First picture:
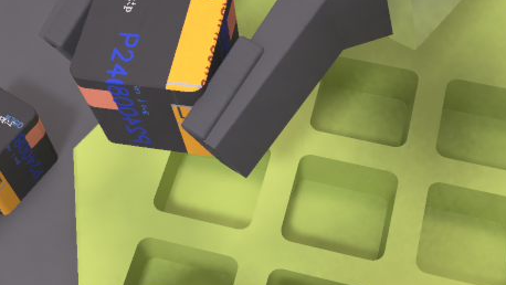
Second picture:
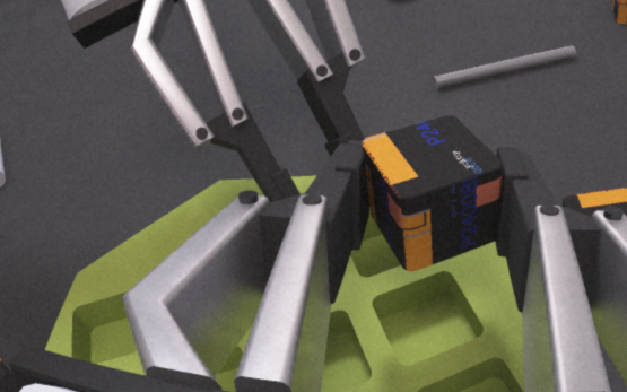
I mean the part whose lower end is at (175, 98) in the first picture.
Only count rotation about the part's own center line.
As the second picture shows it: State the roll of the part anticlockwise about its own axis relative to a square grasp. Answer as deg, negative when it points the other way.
27.2
